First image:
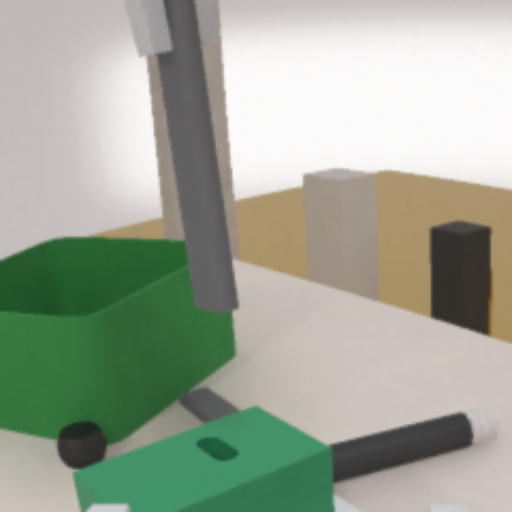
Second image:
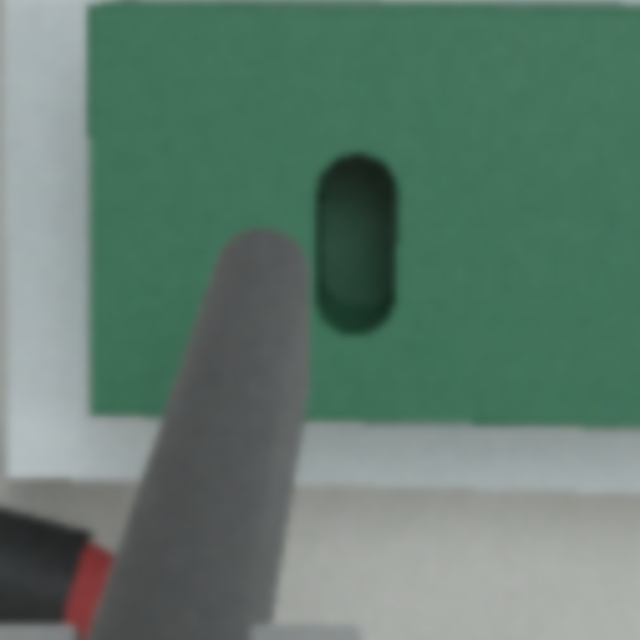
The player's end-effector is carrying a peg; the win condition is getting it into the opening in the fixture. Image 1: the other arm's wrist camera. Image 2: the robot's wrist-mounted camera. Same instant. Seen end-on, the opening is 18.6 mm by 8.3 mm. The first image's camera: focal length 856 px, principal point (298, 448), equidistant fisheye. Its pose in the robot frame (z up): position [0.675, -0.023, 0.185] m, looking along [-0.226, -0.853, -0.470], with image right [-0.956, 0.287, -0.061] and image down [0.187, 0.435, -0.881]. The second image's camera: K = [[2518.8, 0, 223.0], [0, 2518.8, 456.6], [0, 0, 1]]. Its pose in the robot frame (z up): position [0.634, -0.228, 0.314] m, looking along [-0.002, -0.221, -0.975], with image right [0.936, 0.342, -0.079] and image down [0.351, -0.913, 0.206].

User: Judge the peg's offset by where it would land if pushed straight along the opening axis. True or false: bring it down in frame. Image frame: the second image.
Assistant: False

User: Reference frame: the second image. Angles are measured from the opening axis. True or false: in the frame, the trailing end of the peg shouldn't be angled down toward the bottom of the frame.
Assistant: True
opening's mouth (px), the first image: (217, 448)
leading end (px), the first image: (217, 306)
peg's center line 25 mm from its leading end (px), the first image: (204, 225)
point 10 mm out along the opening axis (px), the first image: (213, 420)
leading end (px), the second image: (262, 334)
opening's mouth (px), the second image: (356, 245)
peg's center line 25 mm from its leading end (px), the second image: (241, 421)
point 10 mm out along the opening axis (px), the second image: (353, 257)
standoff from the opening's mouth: 44.8 mm
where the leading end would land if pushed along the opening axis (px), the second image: (290, 264)
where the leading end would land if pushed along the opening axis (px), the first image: (231, 439)

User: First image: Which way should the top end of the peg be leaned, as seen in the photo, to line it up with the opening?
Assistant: Right

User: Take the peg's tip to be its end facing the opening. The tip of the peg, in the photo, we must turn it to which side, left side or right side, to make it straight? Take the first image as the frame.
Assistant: left

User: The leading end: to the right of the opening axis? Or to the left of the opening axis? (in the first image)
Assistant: right

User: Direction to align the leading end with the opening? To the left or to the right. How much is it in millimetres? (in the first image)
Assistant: 4.8 mm left
